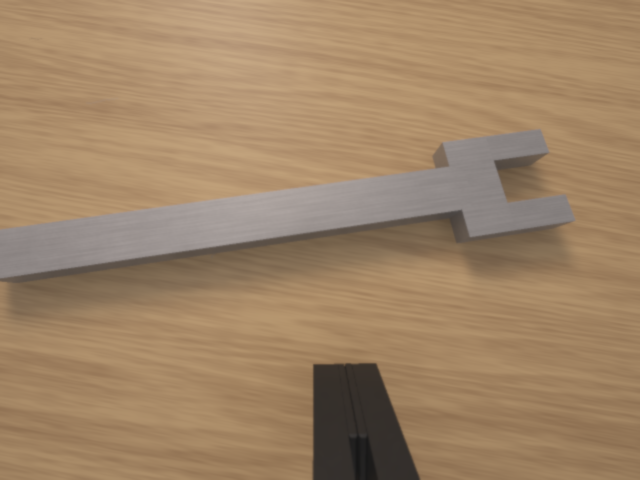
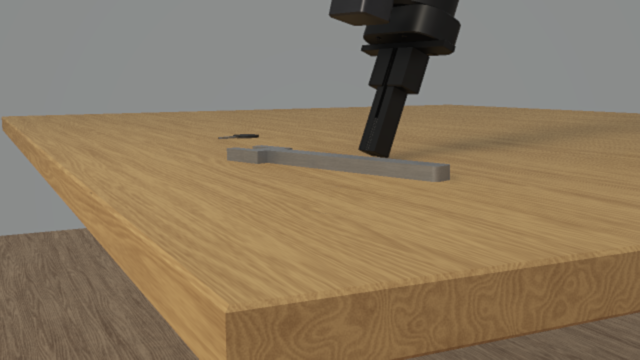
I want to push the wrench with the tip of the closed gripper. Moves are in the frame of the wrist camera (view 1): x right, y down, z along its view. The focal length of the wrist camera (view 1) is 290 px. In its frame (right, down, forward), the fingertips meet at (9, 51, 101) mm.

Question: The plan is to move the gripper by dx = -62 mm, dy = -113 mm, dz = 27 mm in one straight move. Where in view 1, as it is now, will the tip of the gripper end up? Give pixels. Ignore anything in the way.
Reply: (198, 98)

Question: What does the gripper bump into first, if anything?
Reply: The wrench
